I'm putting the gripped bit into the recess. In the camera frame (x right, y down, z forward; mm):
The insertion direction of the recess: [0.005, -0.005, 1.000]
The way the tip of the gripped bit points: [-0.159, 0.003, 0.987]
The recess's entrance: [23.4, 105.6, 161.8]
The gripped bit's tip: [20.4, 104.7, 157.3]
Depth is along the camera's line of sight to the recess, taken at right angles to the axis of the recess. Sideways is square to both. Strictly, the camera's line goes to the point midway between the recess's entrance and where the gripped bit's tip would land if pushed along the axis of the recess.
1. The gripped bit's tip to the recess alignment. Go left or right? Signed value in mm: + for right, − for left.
+2.8

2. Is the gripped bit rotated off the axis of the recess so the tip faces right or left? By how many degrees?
9 deg left

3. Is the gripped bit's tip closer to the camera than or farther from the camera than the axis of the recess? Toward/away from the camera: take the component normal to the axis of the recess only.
Closer
